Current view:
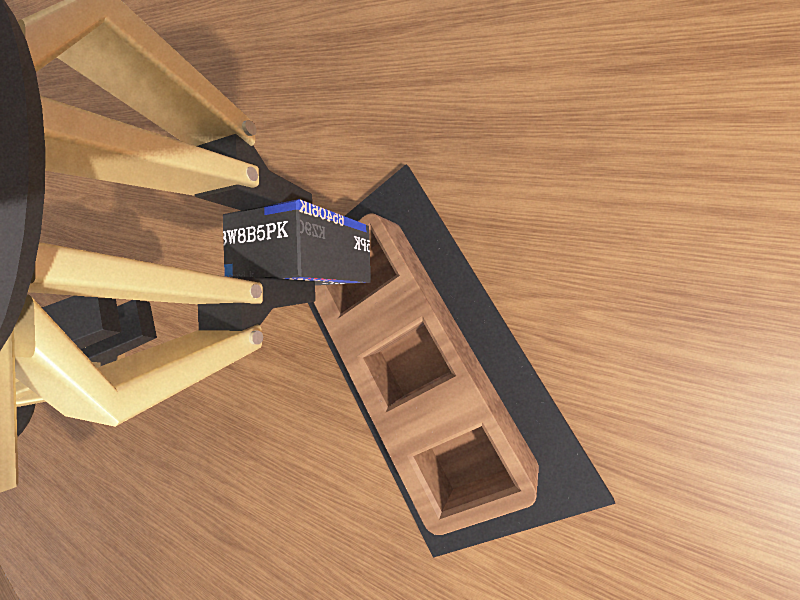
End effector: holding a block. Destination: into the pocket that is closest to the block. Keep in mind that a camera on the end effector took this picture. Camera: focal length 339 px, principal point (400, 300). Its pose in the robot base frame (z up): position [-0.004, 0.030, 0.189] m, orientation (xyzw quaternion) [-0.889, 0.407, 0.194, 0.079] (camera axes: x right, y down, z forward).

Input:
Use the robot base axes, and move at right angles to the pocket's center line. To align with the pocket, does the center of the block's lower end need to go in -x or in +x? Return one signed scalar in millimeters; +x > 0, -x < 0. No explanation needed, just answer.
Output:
-3
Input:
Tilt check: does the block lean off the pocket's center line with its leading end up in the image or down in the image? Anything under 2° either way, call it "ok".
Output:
ok
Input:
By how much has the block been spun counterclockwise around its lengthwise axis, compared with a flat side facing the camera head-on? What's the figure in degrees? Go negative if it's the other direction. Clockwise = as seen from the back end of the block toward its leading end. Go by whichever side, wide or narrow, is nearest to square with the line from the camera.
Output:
+13
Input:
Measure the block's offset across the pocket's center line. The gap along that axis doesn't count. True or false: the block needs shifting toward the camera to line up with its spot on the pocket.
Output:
True
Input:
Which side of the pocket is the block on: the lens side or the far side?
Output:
the far side
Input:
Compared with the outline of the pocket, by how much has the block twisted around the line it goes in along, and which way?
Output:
Clockwise, 29°.
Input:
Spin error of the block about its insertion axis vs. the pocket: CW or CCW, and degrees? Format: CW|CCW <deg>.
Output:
CW 29
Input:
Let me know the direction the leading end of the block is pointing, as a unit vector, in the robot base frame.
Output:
[0.00, -0.01, -1.00]
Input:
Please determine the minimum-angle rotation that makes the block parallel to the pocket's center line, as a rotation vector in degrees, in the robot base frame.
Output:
[1, 0, 0]
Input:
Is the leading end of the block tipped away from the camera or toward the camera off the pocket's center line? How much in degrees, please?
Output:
0°
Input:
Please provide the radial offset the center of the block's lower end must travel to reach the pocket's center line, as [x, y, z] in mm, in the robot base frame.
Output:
[-3.3, -7.2, 0.0]
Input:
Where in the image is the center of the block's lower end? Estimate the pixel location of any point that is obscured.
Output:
(337, 257)
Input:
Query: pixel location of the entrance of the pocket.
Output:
(353, 272)
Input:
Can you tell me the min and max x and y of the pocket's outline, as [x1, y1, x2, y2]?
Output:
[316, 228, 394, 314]
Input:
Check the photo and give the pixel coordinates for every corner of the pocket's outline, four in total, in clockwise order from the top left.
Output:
(316, 270), (368, 228), (394, 274), (338, 314)
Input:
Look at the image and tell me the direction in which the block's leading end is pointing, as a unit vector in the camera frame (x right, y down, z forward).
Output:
[0.42, -0.01, 0.91]
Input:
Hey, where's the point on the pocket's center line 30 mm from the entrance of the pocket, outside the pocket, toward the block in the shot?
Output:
(318, 268)
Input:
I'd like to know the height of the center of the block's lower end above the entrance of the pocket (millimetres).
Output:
10 mm
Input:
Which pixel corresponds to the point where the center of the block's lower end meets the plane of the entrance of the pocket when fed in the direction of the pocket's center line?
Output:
(348, 259)
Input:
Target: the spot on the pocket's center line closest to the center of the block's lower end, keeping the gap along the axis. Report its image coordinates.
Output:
(343, 271)
